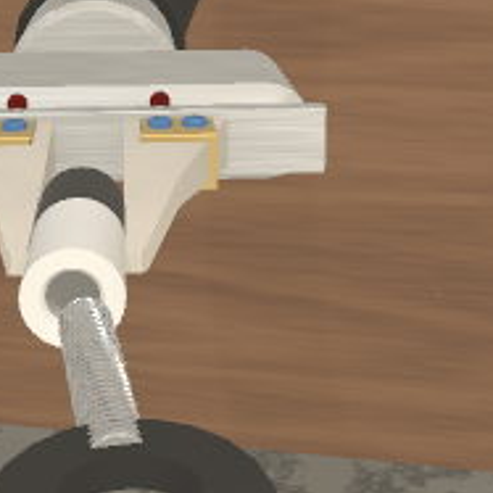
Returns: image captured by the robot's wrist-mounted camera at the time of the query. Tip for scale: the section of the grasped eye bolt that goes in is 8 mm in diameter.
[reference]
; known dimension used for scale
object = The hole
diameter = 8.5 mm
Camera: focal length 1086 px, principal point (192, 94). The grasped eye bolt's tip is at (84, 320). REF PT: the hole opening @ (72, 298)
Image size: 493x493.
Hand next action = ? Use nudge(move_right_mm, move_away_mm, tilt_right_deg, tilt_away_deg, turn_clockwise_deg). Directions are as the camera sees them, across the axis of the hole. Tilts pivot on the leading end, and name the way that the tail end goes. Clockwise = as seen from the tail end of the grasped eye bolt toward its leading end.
nudge(-2.1, 0.3, -8, -4, 0)
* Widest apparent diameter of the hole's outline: 55 px
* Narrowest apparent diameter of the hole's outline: 51 px
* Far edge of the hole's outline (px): (70, 324)
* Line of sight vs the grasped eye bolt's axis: 29.1 degrees
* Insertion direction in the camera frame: [-0.07, -0.21, 0.98]
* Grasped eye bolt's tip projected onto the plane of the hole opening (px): (86, 298)
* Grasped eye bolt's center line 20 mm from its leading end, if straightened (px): (79, 384)
